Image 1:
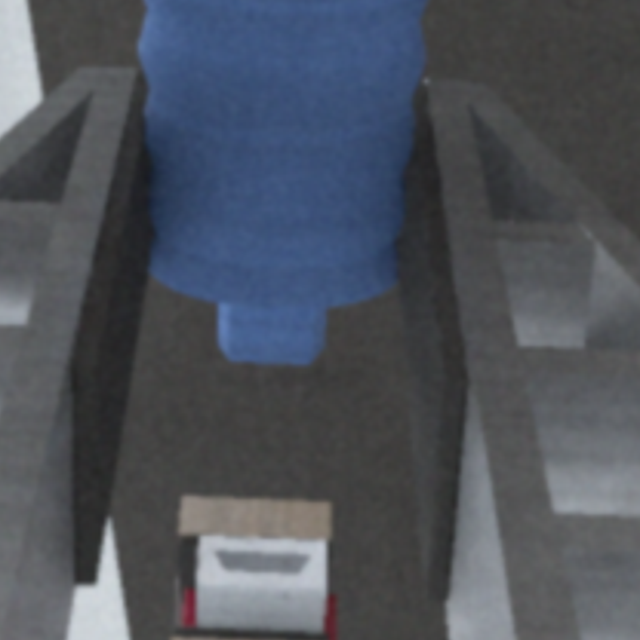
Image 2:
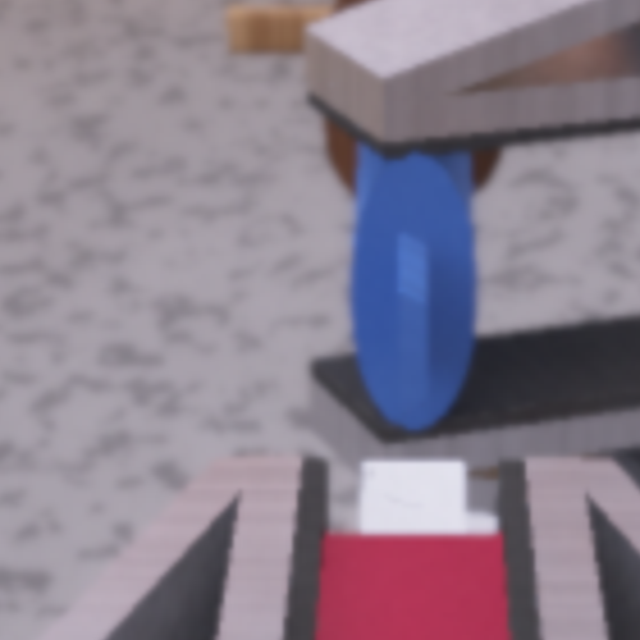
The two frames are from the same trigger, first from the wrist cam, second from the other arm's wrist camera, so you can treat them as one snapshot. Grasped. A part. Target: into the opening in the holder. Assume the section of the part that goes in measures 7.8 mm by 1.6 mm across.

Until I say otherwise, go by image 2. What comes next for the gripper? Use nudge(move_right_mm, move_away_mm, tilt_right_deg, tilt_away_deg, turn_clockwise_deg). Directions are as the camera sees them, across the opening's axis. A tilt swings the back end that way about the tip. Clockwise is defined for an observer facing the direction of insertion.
nudge(0.0, 0.0, 0, 0, 0)
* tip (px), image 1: (270,354)
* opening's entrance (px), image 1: (262,562)
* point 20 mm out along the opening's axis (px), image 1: (267,428)
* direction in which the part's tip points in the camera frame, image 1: [-0.01, 0.69, 0.73]
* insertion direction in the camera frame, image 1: [-0.01, 0.69, 0.73]
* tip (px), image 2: (413,353)
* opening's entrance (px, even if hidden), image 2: (412,566)
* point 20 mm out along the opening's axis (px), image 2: (413,414)
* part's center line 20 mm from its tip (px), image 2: (414,245)
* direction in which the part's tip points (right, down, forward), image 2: [0.00, 0.41, -0.91]
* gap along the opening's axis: 29.6 mm
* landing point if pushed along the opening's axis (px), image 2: (412,566)
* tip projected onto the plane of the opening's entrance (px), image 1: (262,562)
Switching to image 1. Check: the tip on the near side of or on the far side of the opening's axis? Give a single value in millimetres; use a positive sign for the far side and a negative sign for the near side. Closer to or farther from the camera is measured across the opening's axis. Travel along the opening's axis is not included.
0.0
